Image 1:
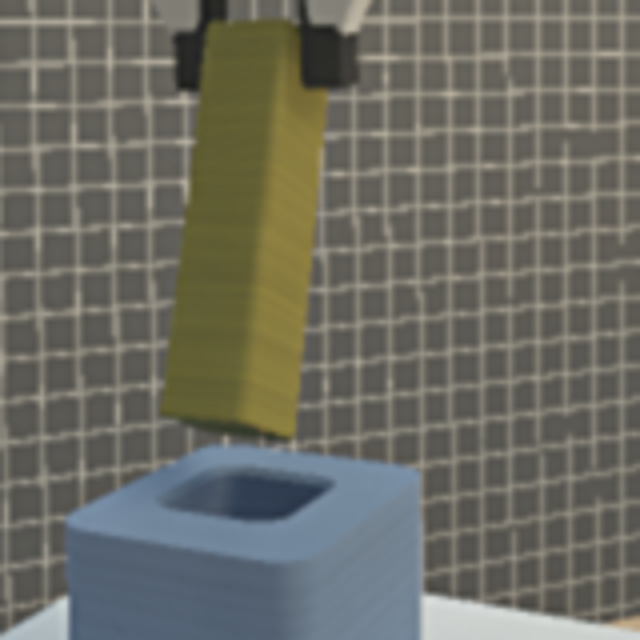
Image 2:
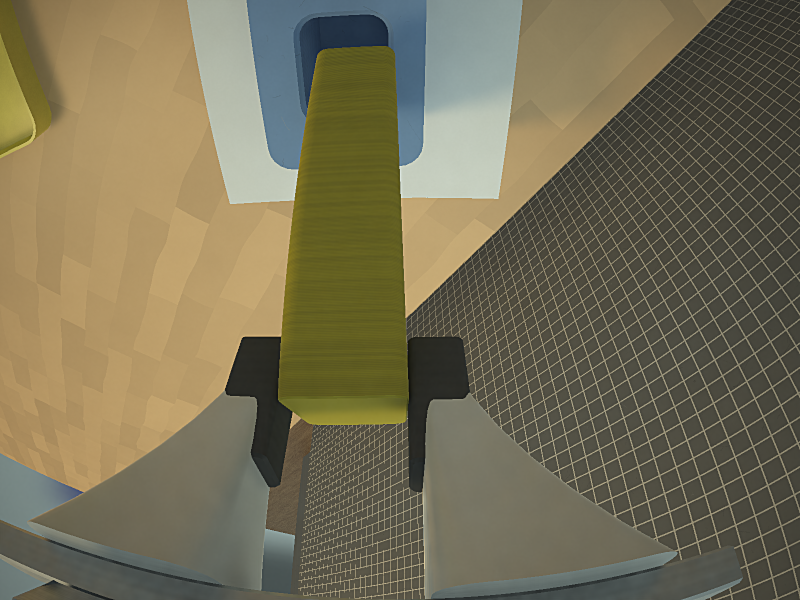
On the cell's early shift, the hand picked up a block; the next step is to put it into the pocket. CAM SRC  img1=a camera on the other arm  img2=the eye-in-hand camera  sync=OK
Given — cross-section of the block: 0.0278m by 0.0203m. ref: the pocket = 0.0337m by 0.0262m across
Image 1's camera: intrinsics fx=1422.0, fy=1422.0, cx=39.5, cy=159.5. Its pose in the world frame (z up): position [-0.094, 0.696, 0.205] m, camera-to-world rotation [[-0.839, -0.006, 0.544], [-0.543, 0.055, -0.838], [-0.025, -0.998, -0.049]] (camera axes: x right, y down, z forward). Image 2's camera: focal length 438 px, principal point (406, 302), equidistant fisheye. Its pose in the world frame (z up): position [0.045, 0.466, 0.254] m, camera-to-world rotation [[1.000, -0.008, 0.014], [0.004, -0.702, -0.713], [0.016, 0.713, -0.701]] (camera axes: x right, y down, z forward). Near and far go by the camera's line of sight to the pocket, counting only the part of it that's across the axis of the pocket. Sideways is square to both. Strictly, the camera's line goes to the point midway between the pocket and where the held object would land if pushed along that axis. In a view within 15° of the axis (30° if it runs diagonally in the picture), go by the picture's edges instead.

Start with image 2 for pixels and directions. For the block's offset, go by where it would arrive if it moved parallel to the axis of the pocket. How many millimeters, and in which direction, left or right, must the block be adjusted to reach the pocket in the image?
5.5 mm, left
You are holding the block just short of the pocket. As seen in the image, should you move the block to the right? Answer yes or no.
No
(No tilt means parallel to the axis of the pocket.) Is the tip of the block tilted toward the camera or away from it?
toward
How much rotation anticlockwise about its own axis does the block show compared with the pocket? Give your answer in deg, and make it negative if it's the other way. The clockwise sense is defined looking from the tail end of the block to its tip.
0
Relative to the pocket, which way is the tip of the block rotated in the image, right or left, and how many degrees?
Left, 8 degrees
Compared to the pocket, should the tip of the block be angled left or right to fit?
Right.
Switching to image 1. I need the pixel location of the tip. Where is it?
(227, 429)
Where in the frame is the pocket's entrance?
(246, 491)
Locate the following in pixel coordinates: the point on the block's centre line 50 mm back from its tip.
(253, 198)
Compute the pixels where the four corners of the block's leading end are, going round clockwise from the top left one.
(154, 415), (245, 423), (298, 442), (211, 434)
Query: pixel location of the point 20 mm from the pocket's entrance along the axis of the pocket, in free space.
(244, 395)
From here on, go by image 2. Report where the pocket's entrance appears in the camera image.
(344, 69)
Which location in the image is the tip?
(358, 87)
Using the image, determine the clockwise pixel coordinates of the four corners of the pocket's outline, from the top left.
(296, 19), (387, 14), (389, 118), (307, 122)
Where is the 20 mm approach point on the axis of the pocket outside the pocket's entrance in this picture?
(336, 89)
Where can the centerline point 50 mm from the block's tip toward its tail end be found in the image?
(352, 237)
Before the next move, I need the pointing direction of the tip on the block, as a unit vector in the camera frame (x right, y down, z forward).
[-0.04, -0.91, 0.41]
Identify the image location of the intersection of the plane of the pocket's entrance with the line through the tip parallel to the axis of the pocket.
(361, 75)
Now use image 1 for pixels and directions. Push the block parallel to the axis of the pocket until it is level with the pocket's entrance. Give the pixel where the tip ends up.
(228, 486)
